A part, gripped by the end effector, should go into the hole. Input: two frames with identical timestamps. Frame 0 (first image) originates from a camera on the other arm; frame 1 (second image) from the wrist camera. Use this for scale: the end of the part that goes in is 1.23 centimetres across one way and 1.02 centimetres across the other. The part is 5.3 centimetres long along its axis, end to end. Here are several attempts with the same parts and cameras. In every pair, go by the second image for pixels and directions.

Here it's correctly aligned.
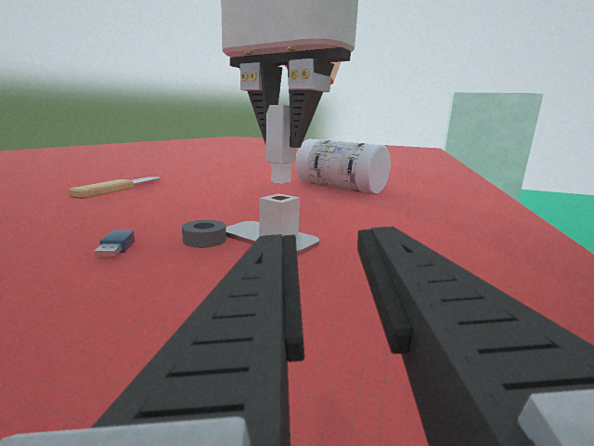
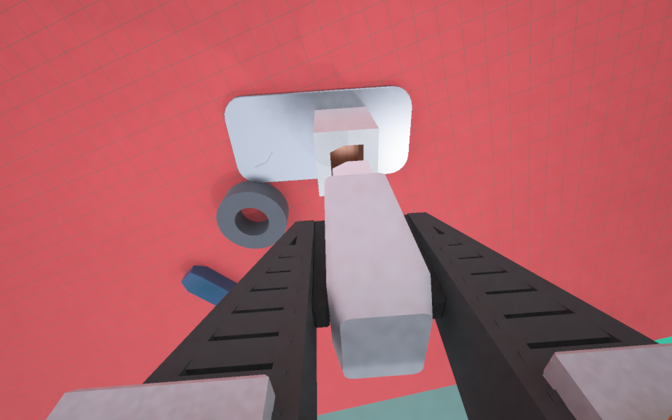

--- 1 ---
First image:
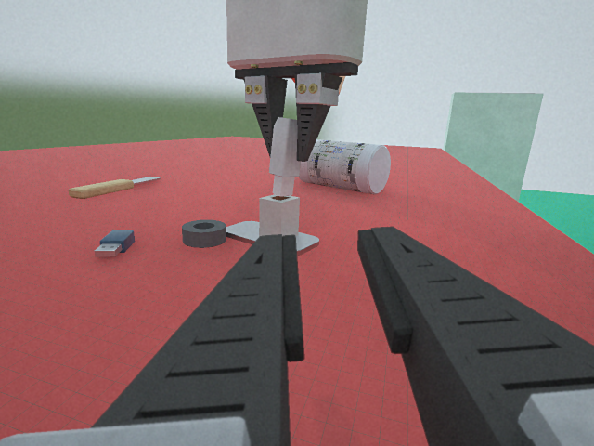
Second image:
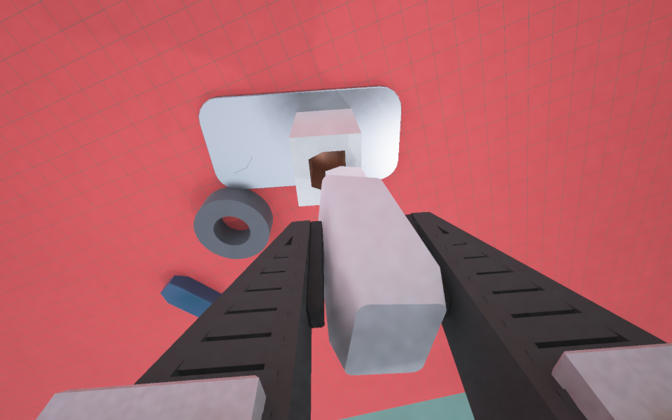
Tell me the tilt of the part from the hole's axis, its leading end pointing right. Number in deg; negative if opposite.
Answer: -4
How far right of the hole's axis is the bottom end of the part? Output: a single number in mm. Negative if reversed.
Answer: 3.6
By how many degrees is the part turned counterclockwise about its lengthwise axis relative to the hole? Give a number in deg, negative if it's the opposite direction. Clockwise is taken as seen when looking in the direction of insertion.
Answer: -10
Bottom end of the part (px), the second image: (341, 185)
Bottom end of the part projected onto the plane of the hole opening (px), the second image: (340, 180)
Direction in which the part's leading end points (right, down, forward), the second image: [-0.12, -0.48, 0.87]

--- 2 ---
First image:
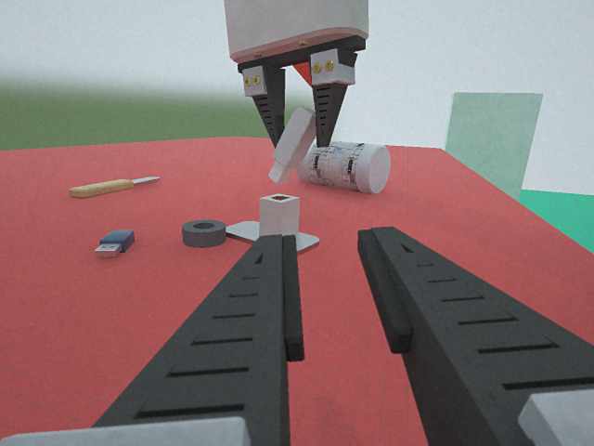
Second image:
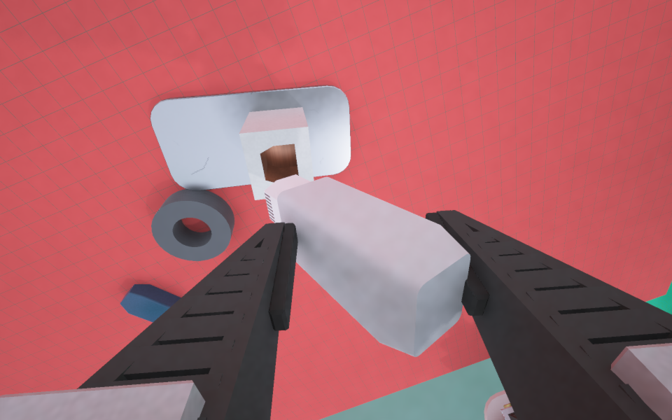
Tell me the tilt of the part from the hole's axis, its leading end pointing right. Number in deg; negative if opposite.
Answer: -26
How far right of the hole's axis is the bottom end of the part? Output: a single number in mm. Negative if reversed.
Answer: 1.0
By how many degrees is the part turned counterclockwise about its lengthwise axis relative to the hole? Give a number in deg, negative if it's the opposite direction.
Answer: 0
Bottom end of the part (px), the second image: (283, 199)
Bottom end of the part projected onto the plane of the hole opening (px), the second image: (283, 178)
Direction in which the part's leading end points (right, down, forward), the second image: [-0.59, -0.33, 0.74]

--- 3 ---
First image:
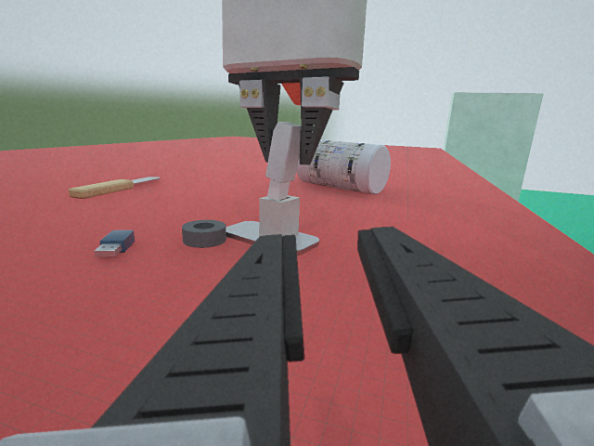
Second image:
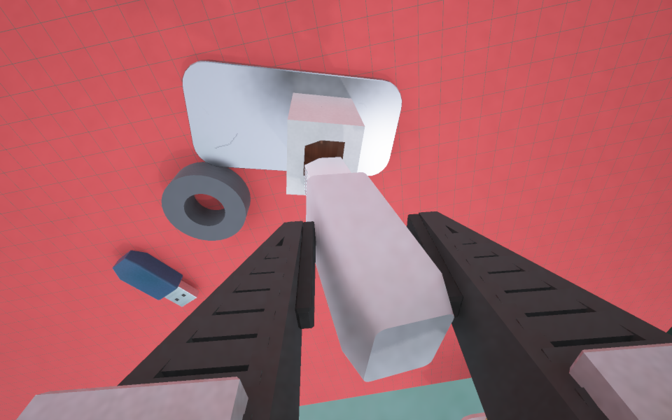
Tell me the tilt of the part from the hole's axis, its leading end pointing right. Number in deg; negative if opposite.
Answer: -11
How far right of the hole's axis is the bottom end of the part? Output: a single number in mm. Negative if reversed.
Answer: -0.7
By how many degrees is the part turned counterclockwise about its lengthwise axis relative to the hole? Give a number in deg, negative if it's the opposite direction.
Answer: 2
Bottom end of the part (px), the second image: (321, 177)
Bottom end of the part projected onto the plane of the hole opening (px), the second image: (321, 175)
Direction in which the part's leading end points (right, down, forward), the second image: [-0.27, -0.57, 0.78]

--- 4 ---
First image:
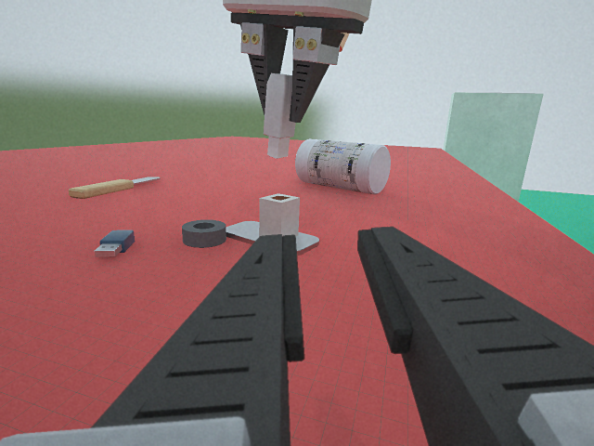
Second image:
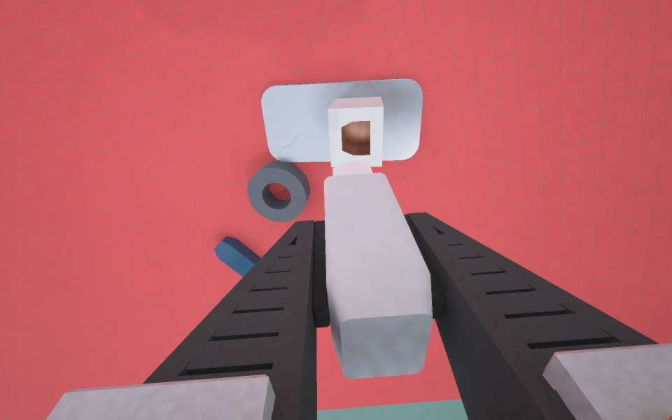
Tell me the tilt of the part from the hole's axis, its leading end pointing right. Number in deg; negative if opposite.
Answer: -9
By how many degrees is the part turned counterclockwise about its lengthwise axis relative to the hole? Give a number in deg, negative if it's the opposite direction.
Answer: 0
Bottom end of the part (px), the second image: (350, 180)
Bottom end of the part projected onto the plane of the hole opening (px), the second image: (355, 150)
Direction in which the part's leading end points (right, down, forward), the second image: [-0.05, -0.53, 0.85]
